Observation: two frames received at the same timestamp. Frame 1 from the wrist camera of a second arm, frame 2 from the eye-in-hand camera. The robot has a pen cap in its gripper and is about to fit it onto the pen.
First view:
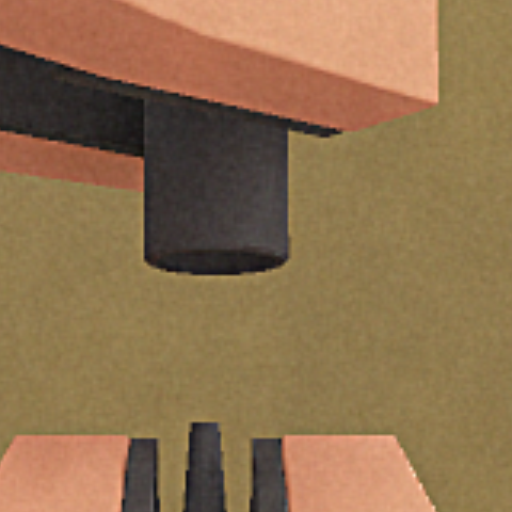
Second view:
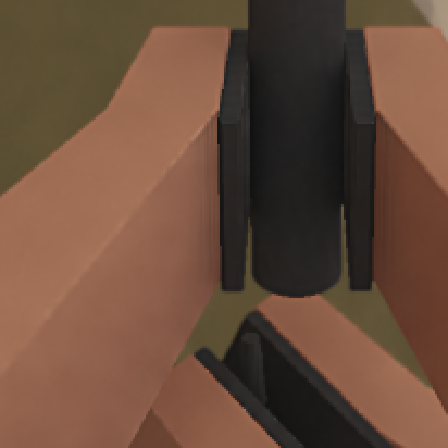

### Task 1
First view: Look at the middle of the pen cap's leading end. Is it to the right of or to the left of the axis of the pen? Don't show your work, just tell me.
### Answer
right
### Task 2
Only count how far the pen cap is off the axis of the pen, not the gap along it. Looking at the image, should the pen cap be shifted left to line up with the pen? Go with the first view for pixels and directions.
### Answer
Yes
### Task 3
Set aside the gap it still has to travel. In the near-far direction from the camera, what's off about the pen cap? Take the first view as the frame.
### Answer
It's too near the camera.
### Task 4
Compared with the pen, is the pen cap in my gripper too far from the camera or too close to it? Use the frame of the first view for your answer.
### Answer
It's too close to the camera.
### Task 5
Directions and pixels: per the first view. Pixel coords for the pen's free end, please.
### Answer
[204, 423]
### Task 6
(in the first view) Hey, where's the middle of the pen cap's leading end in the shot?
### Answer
[216, 262]
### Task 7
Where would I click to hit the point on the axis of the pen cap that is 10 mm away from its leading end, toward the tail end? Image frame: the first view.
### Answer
[216, 135]
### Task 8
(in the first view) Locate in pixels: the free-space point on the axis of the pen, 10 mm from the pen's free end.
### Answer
[204, 299]
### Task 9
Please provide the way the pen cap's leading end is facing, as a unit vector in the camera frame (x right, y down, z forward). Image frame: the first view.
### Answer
[0.00, 0.99, -0.15]
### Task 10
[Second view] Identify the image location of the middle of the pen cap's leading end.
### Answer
[296, 273]
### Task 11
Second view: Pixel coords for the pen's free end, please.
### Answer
[250, 337]
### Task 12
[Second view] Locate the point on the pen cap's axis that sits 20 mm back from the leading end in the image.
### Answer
[296, 124]
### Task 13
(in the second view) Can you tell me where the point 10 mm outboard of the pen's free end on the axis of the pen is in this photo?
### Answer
[249, 269]
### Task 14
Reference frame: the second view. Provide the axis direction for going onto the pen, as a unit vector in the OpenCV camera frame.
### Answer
[0.00, 0.96, 0.29]
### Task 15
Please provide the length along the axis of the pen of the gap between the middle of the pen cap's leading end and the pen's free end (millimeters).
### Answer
11.7 mm
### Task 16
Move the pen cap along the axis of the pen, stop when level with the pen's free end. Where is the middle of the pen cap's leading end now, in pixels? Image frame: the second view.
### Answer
[296, 354]
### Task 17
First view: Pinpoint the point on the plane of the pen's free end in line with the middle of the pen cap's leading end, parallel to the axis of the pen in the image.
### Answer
[216, 414]
